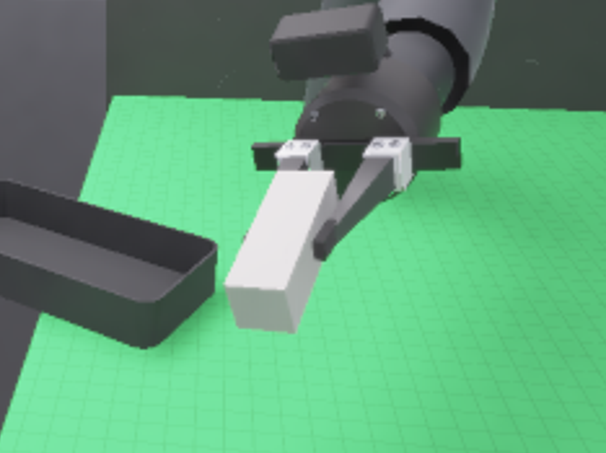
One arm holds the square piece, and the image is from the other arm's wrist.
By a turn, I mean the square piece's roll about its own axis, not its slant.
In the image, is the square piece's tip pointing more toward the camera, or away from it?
Toward

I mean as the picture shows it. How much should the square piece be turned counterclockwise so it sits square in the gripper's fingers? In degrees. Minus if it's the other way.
2

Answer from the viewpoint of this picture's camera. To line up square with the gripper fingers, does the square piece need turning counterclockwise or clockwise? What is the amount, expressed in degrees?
Counterclockwise, 2 degrees

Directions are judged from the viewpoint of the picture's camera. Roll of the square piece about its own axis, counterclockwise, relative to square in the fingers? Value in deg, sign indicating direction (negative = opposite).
-2
